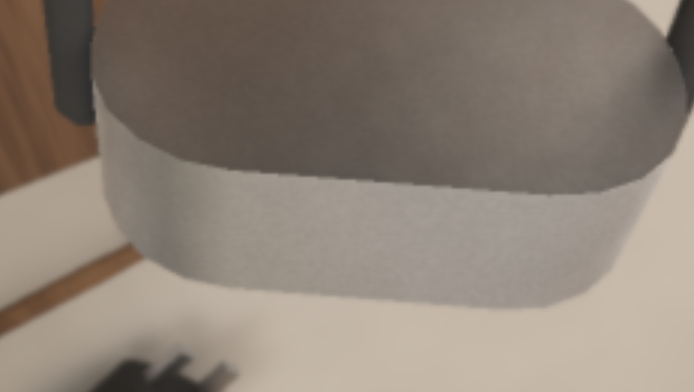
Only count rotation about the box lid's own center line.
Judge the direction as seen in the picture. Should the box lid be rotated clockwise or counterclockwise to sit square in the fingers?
counterclockwise
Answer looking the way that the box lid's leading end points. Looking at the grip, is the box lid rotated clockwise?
yes
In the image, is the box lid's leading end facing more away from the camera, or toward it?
away
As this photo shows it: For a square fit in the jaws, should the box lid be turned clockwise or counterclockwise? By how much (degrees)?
counterclockwise, 4°
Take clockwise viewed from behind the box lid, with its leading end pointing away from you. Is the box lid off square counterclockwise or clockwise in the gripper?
clockwise
